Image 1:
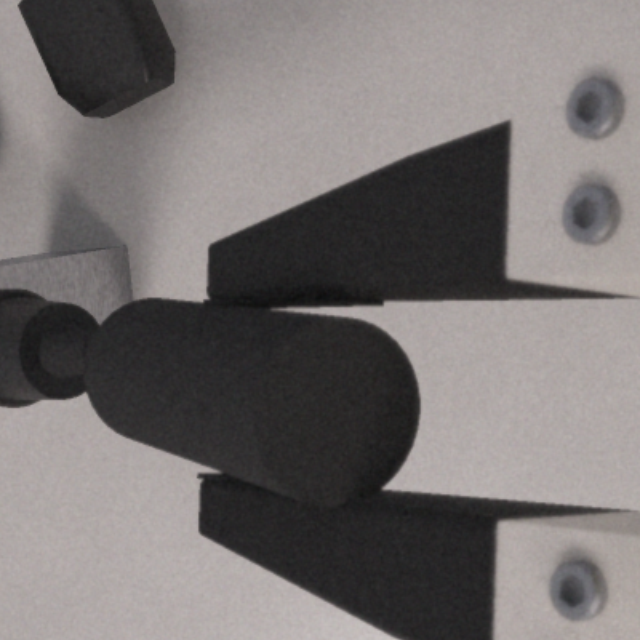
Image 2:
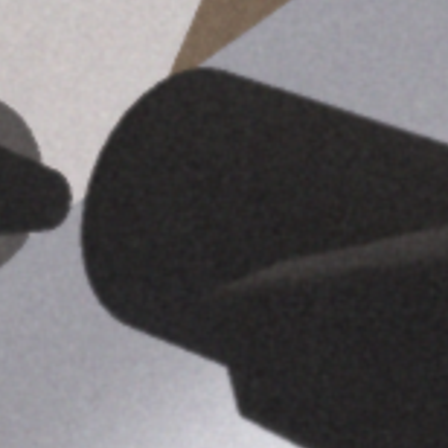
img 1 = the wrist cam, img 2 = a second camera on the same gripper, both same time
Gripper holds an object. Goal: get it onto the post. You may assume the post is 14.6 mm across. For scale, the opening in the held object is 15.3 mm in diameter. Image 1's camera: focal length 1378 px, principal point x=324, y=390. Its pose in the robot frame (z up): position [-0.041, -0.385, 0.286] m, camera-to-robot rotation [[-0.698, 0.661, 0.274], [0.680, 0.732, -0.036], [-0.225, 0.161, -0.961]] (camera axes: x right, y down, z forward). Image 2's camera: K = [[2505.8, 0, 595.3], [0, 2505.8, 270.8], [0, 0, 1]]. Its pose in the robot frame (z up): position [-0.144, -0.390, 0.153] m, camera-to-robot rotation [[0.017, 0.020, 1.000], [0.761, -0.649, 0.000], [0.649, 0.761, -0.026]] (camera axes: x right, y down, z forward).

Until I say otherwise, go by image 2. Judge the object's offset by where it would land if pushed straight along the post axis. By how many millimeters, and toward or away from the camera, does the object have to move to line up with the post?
1.1 mm toward the camera.
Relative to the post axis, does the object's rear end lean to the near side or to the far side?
far side
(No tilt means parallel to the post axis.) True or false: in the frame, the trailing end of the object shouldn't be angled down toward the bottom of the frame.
True
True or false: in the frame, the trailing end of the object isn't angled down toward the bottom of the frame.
False
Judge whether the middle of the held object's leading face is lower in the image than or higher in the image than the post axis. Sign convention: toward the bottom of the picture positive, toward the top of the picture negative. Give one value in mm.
-1.5
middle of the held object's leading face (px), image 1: x=152, y=370
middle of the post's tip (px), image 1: x=96, y=353
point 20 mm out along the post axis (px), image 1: x=183, y=358
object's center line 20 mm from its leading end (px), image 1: x=219, y=385
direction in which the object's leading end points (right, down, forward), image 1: [-0.48, -0.10, 0.87]
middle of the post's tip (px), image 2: x=46, y=199
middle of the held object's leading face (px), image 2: x=179, y=199
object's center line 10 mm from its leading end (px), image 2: x=292, y=241
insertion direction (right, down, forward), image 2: [-0.76, -0.12, 0.64]
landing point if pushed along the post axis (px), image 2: x=63, y=180
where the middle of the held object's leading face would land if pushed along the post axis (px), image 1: x=102, y=366
